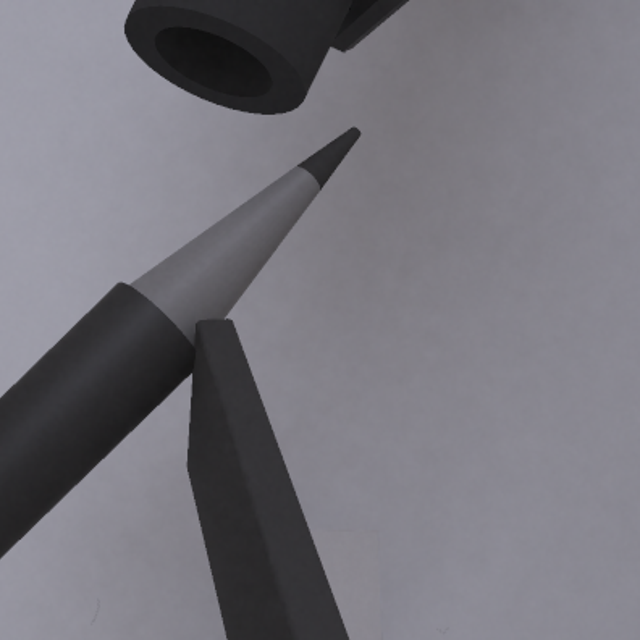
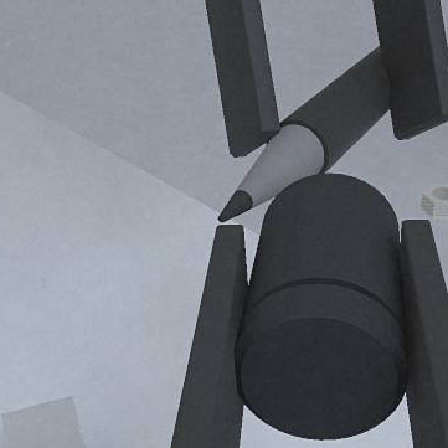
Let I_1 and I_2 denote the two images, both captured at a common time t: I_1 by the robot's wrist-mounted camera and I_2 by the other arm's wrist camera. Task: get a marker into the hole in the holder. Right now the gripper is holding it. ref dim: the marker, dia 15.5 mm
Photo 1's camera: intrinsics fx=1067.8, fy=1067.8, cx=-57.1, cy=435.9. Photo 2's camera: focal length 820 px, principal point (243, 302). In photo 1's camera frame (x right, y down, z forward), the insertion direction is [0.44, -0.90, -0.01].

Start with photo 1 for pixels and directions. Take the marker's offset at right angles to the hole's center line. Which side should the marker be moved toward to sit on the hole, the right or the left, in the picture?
left
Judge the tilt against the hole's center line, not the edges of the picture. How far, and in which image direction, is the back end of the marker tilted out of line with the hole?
19° to the left
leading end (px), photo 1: (356, 131)
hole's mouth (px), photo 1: (212, 63)
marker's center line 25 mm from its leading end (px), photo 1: (220, 263)
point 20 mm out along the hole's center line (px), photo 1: (146, 196)
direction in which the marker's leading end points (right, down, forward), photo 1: [0.71, -0.70, -0.03]
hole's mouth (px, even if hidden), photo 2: (329, 236)
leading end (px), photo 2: (221, 219)
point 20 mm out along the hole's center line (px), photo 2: (333, 190)
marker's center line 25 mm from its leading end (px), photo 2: (275, 171)
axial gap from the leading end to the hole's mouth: 1 mm
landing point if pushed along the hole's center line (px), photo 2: (220, 221)
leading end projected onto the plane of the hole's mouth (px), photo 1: (359, 126)
